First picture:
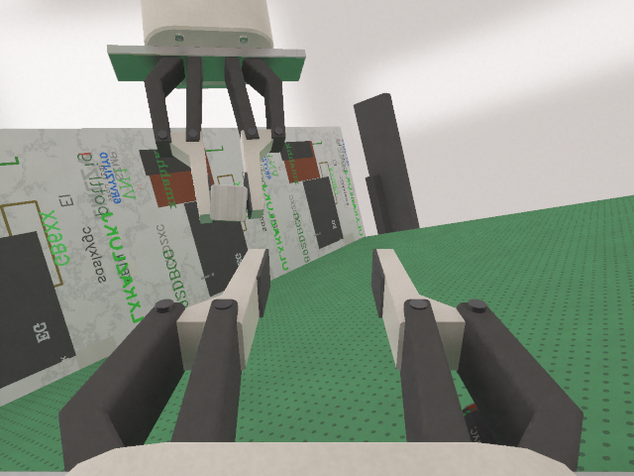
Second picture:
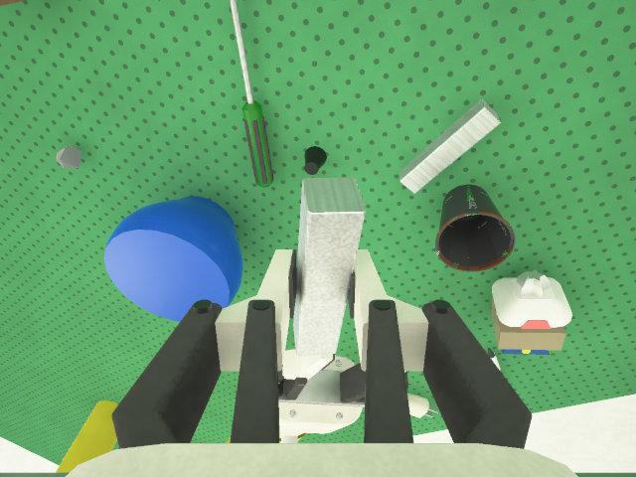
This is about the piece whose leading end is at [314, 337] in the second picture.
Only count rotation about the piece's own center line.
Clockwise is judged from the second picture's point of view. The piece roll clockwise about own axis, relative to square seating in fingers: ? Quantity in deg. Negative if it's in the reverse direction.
-8
